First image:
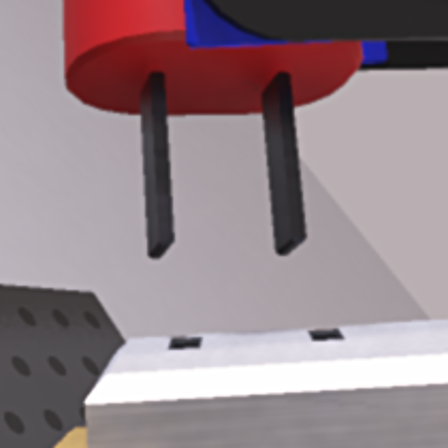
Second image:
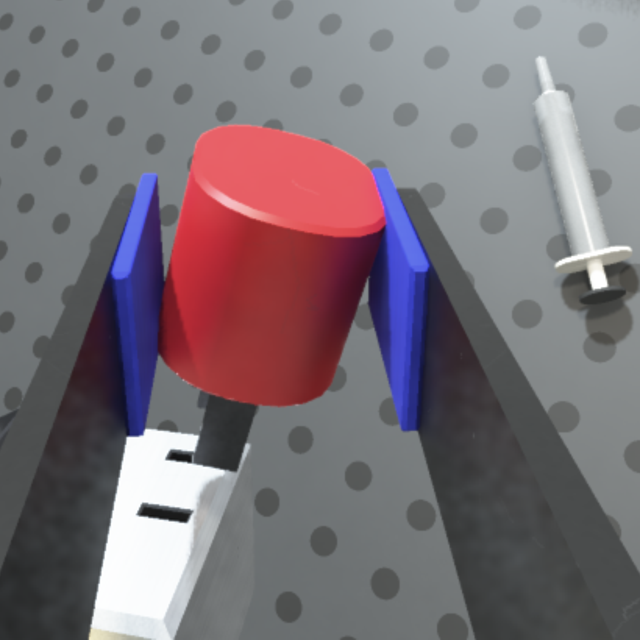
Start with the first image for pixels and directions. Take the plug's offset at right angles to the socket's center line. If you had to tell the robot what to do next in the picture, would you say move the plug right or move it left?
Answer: I'd say move it right.
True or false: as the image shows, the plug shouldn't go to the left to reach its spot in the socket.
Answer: True
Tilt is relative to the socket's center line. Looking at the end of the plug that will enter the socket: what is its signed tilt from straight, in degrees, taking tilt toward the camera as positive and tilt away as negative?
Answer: 15°
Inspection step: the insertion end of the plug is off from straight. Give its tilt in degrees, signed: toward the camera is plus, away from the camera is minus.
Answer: 15°
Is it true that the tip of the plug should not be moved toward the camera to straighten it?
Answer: Yes
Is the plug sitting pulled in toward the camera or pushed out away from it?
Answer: Pushed out away from the camera, 5.4 mm.
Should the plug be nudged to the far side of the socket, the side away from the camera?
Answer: No
